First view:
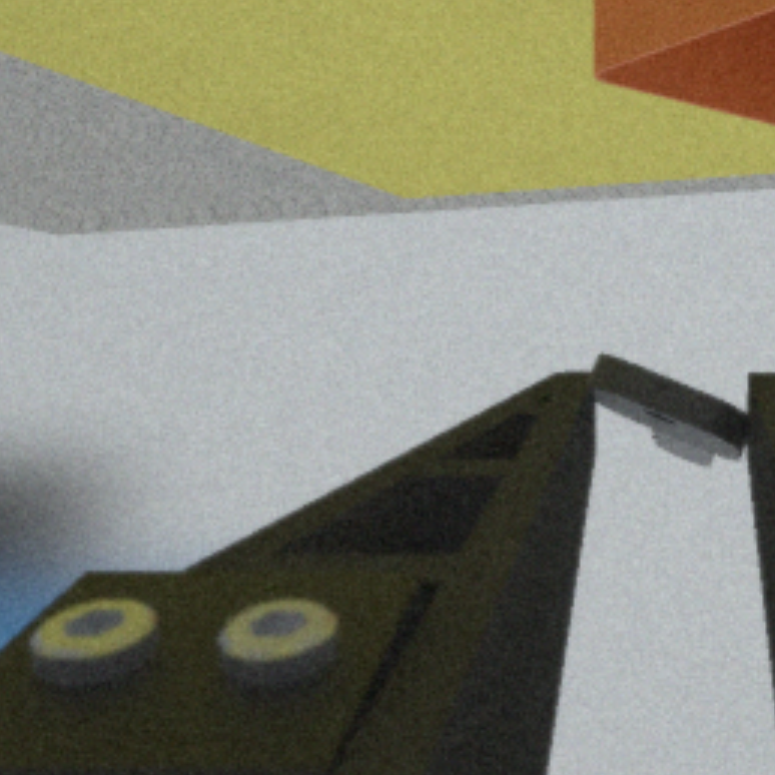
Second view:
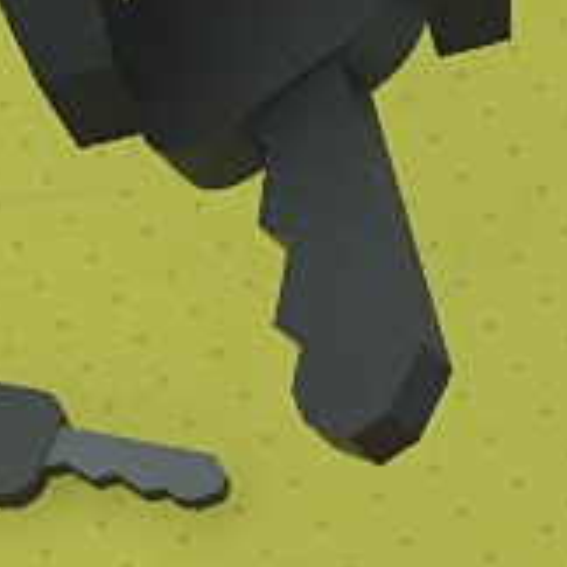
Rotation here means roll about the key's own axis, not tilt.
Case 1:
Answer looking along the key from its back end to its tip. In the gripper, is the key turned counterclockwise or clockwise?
Clockwise

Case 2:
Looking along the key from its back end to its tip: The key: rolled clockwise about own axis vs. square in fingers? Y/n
Yes
